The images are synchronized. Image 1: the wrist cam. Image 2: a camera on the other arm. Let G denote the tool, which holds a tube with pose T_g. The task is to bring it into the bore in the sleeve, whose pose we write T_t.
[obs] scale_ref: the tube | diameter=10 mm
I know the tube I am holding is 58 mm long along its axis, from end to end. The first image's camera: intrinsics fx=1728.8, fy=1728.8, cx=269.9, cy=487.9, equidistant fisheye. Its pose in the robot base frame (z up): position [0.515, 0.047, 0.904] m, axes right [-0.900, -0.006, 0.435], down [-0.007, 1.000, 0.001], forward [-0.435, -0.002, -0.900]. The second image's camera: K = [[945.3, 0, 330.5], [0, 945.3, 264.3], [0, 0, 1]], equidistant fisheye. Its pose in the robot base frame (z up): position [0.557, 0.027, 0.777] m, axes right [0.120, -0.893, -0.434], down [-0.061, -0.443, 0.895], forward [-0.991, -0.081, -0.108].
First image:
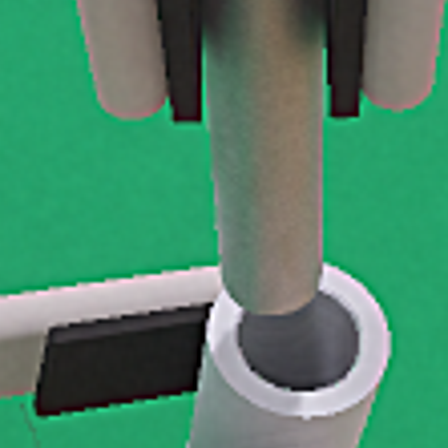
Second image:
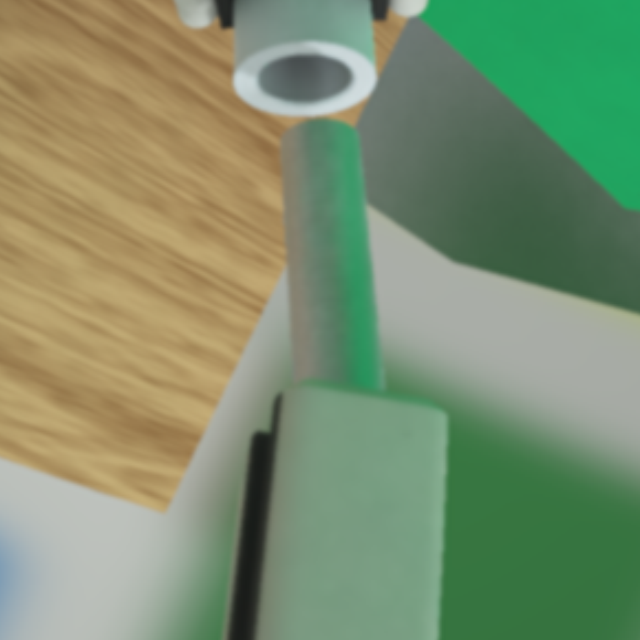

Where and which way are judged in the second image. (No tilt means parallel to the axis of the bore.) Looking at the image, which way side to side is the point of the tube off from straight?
Left

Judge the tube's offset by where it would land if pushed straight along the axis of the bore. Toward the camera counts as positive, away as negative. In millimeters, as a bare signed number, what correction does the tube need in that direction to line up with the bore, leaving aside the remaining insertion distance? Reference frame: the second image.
-4.0

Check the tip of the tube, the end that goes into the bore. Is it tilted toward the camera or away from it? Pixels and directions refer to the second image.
Away from it

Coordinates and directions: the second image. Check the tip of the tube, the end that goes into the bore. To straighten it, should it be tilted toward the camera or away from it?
Toward the camera

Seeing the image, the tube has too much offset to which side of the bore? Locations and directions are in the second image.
The right

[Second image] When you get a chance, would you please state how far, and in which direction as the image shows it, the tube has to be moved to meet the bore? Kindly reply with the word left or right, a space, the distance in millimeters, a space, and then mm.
left 1.6 mm

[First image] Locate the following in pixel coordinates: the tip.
(271, 272)

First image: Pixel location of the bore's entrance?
(299, 335)

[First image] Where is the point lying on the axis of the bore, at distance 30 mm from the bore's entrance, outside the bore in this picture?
(343, 168)

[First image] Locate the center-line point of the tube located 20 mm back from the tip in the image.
(267, 153)

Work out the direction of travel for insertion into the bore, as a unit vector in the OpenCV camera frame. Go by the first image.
[-0.12, 0.43, 0.90]

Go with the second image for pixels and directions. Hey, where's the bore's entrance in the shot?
(304, 81)

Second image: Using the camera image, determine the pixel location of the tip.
(319, 142)

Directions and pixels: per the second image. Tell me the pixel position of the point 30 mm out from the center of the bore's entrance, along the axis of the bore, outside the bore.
(312, 293)

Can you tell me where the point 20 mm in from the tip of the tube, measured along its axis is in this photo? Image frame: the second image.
(331, 284)

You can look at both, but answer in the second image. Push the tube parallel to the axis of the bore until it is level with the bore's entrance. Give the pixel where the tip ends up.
(316, 65)

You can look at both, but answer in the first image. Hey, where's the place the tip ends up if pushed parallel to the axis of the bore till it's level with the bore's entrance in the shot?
(258, 330)
